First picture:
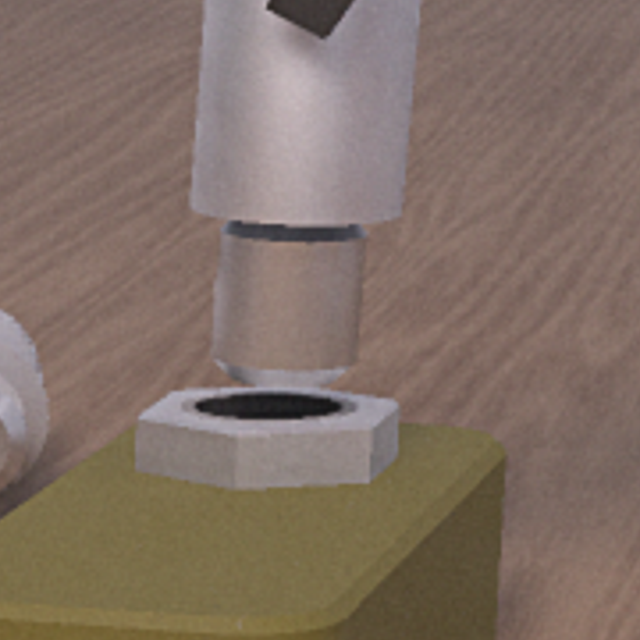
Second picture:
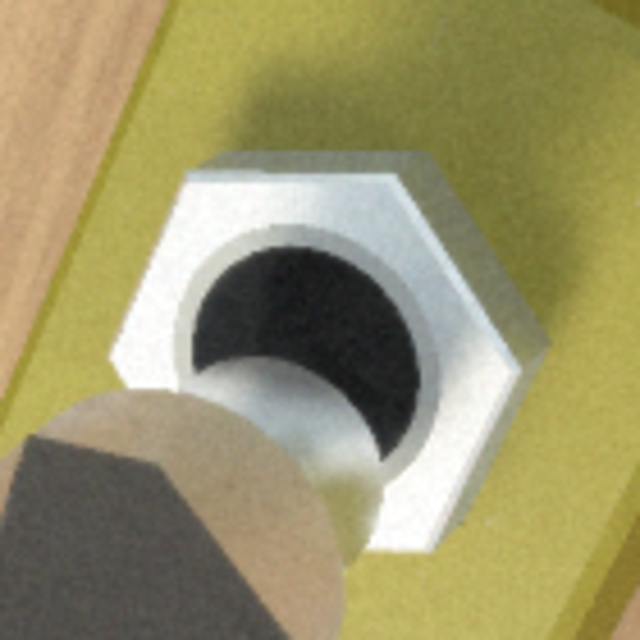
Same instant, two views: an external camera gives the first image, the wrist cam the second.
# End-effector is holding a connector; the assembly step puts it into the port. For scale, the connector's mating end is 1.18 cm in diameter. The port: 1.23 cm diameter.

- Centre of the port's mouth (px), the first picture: (268, 406)
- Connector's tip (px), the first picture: (281, 378)
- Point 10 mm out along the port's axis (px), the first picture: (273, 288)
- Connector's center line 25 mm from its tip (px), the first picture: (306, 73)
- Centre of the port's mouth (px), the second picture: (304, 364)
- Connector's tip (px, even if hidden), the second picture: (282, 460)
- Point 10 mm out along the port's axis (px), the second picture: (220, 427)
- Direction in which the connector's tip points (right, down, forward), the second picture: [0.40, -0.23, 0.88]
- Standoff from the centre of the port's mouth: 3 mm
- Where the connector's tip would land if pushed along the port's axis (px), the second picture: (306, 440)
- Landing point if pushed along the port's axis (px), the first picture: (279, 415)
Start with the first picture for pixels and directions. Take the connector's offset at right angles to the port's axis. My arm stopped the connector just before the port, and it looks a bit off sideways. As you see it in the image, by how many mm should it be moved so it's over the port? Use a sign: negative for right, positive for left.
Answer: +1 mm
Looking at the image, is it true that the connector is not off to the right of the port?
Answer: No
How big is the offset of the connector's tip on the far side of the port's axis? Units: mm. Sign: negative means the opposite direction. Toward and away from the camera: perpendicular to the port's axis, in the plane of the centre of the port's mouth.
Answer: -4
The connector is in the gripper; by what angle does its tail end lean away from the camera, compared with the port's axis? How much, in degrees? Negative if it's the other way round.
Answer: 0
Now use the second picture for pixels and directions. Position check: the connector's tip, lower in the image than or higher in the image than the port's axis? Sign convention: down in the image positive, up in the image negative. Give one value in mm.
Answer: 4
